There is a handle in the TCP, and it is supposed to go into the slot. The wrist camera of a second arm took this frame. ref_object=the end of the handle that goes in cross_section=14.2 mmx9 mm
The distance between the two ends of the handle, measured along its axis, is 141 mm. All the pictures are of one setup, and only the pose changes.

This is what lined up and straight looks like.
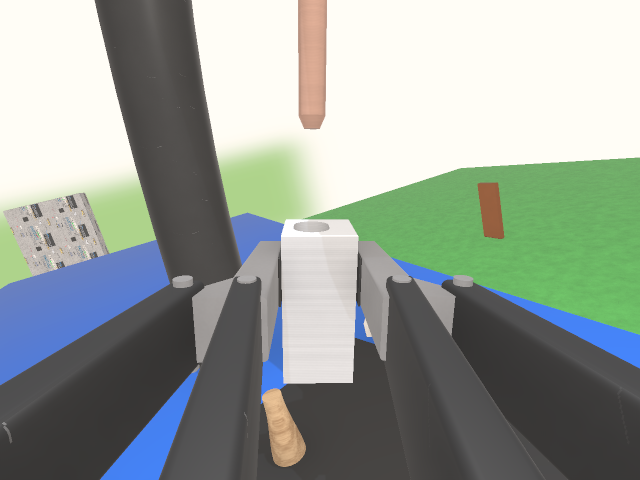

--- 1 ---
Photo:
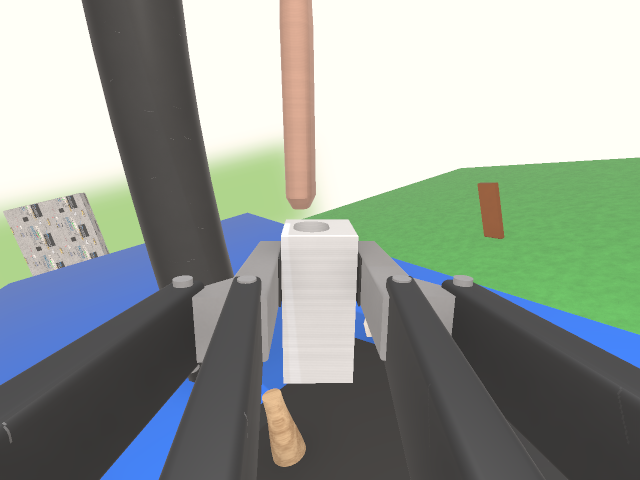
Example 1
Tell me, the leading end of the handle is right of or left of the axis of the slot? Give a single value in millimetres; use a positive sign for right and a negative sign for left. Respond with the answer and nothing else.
-3.5

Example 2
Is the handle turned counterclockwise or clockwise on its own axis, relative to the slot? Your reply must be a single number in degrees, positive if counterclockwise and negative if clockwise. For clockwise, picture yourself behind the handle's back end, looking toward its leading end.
-15

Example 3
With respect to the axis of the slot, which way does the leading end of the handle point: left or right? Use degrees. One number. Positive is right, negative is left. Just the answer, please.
1

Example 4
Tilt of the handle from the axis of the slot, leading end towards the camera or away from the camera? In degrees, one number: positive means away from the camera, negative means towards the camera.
0
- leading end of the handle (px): (301, 207)
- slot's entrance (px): (311, 226)
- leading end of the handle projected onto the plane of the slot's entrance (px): (301, 228)

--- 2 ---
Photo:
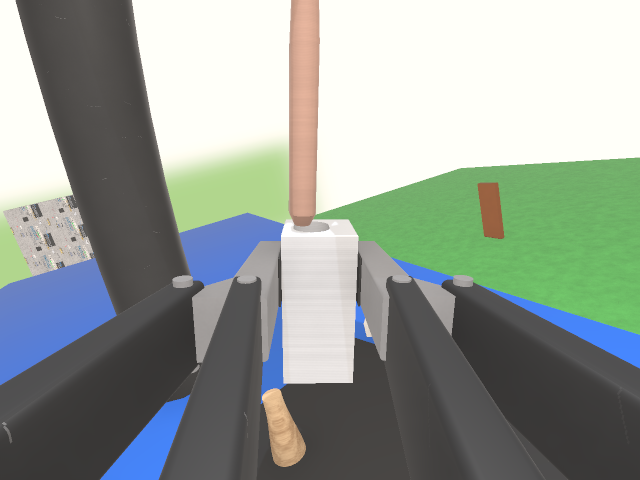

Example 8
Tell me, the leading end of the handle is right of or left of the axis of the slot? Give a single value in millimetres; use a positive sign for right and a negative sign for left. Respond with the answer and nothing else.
-3.4

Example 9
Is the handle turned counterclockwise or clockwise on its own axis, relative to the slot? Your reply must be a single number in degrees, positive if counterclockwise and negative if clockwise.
6

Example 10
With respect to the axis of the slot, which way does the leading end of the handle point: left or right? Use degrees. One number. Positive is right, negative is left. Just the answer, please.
-1

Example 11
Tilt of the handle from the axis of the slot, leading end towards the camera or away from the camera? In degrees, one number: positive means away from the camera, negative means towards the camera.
1
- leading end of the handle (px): (301, 223)
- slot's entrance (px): (311, 226)
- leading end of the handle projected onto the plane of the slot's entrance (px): (301, 229)
